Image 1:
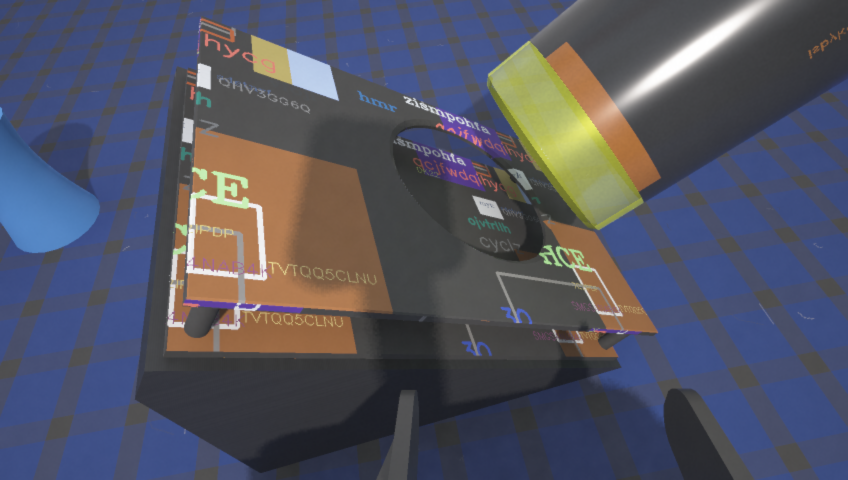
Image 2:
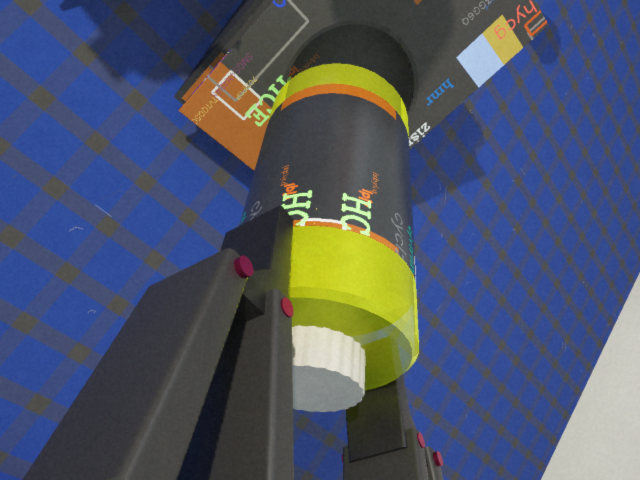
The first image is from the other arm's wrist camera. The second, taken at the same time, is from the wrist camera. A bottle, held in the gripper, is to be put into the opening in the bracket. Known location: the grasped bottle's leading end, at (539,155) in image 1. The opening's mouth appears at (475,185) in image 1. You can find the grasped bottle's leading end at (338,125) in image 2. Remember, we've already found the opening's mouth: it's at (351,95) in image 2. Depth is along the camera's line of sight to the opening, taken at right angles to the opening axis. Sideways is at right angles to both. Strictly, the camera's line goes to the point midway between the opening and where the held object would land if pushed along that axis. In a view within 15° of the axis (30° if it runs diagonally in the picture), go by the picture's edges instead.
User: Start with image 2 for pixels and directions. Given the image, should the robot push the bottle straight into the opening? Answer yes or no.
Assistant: No. Swing the bottle's rear end 19° right and 5° to the near side, pivoting on its leading end. Move the bottle 12 mm right. Then guide it straight in.
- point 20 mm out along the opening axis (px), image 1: (511,142)
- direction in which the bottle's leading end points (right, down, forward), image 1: [-0.76, 0.54, 0.36]
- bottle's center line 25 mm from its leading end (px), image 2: (335,159)
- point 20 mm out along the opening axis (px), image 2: (360,109)
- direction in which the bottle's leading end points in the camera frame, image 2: [0.09, -0.75, 0.65]
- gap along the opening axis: 21 mm
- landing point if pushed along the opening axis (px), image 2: (331,109)
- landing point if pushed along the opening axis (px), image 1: (502,196)
